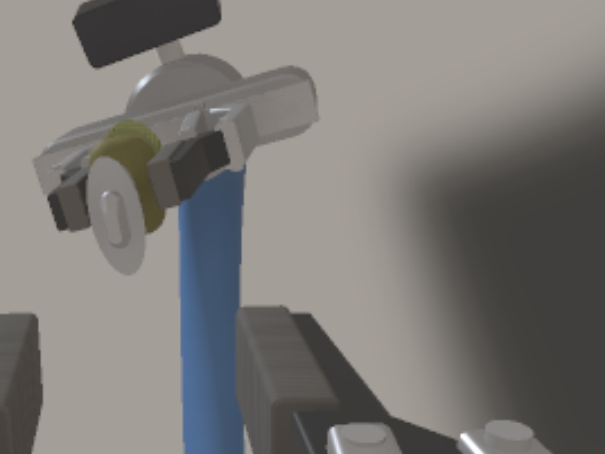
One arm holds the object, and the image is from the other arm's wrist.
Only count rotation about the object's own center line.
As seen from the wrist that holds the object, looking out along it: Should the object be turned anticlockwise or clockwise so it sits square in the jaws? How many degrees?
8° clockwise
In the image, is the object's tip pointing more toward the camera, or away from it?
toward
